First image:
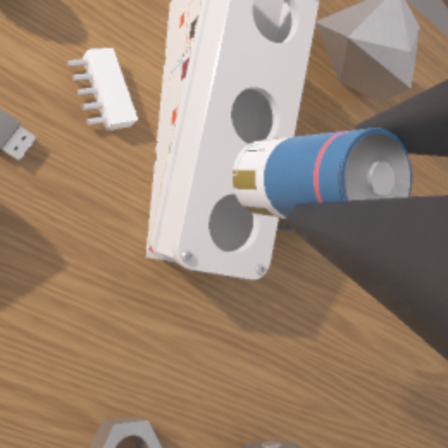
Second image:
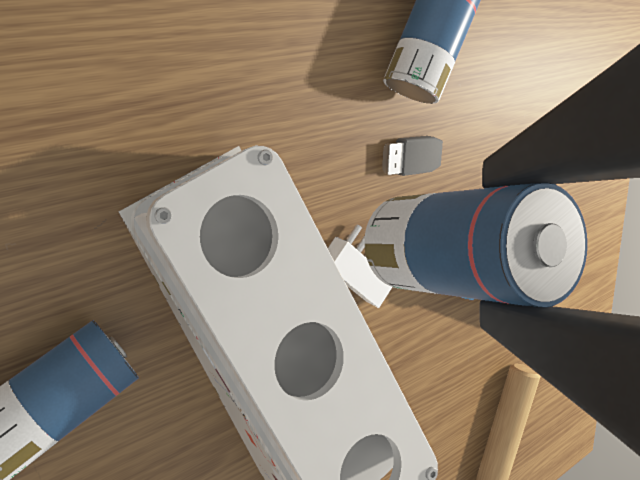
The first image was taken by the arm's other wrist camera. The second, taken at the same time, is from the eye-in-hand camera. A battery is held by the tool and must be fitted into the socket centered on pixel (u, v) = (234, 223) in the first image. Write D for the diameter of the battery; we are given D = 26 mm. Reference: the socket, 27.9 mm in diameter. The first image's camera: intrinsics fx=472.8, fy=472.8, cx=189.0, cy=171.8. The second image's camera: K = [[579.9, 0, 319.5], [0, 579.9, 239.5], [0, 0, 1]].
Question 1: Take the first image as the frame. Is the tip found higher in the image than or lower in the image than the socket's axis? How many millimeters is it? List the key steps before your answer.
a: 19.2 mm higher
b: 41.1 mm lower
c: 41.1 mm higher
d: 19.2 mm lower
Tip at (263, 177), socket at (234, 223)
Gap along the axis ≈ 50.3 mm
Pushed straight in, it lands at (196, 177)
Its miss has a component of 42.4 px toward the top of the picture
Scale that way ≈ 2.21 px/mm
Offset = 42.4 / 2.21 = 19.2 mm
Answer: a
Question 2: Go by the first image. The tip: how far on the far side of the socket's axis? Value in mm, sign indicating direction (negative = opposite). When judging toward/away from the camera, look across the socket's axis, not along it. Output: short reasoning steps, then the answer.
The first image: tip at (263, 177), socket at (234, 223)
The second image: tip at (402, 242), socket at (240, 236)
Let g be the gap along the axis, d the offset away from the first image's camera, and s the offset downward in the first image
s ≈ -19.2 mm
In the first image it looks 7.2 mm out along the axis: 0.54 g + 0.84 d + 0.07 s = 7.2
In the second image it looks 45.3 mm out along the axis: 0.35 g - 0.74 d - 0.58 s = 45.3
Solving: g = 50.5 mm, d = -22.3 mm
Answer: -22.3
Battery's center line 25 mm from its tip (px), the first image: (312, 178)
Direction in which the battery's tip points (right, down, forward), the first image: [-0.45, 0.00, 0.89]
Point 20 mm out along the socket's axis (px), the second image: (263, 236)
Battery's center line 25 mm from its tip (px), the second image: (463, 243)
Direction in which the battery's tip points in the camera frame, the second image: [-0.48, -0.01, 0.88]
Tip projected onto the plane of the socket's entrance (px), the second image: (317, 240)
